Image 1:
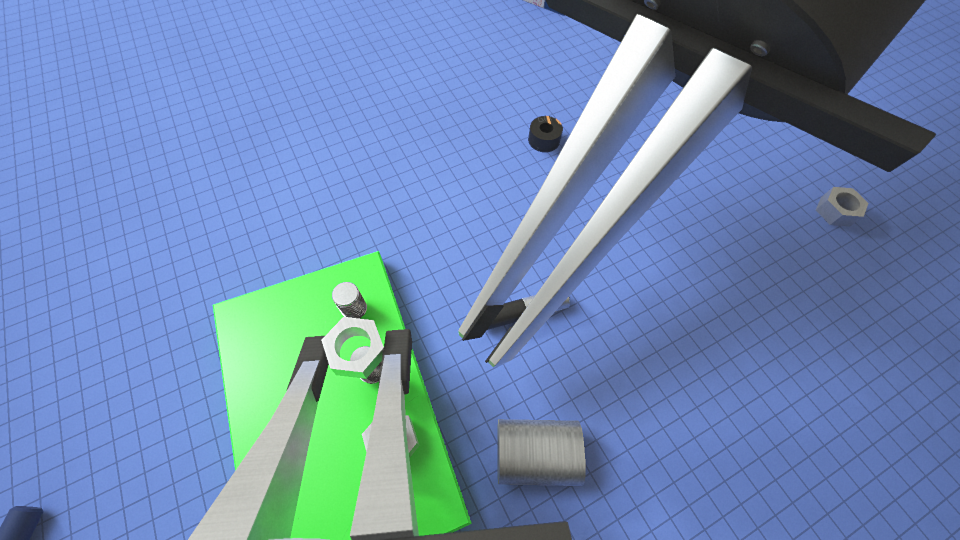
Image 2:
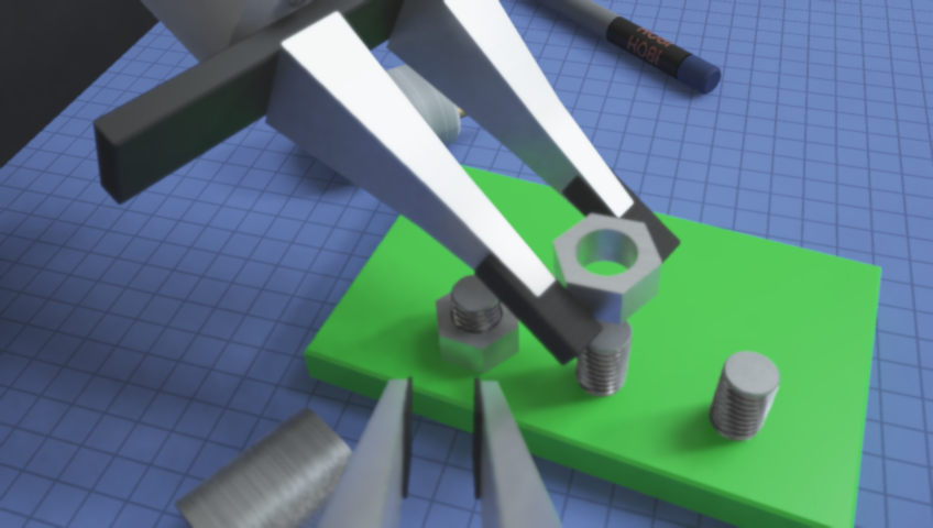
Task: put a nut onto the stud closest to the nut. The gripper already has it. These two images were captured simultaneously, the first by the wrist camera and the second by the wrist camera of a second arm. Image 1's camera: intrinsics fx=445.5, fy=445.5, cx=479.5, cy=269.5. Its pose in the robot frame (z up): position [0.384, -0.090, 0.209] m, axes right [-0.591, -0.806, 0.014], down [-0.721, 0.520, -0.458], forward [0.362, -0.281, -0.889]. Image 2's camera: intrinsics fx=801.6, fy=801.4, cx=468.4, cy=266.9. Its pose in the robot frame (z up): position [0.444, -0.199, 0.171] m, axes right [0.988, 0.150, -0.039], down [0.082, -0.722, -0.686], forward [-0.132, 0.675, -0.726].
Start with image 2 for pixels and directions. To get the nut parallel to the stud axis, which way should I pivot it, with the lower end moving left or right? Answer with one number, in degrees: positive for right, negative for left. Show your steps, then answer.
Lower end at x=604, y=284
10 mm back along its center line: x=606, y=252
If it were straight, that would be at x=609, y=250
The difference has a component of 2.5 px left
At about 5.06 px/mm, that's 2.5 / 5.06 = 0.5 mm
Its back end leans asin(0.5 / 10) = 3° that way, so its lower end points right
Final answer: -3
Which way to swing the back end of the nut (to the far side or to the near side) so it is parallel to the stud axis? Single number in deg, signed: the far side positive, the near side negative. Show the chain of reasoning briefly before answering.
Lower end at x=604, y=284
10 mm back along its center line: x=606, y=252
If it were straight, that would be at x=609, y=250
The difference has a component of 2.0 px to the near side
At about 3.54 px/mm, that's 2.0 / 3.54 = 0.6 mm
Its back end leans asin(0.6 / 10) = 3° that way, so its lower end points to the far side
Final answer: +3
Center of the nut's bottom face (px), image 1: x=357, y=351
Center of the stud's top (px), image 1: x=363, y=359
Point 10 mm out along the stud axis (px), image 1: x=358, y=352
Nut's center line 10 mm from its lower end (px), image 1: x=352, y=343
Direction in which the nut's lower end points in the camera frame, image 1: [-0.09, 0.45, 0.89]
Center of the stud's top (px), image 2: x=606, y=329
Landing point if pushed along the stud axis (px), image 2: x=599, y=328
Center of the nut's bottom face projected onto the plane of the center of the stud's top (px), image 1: x=365, y=362
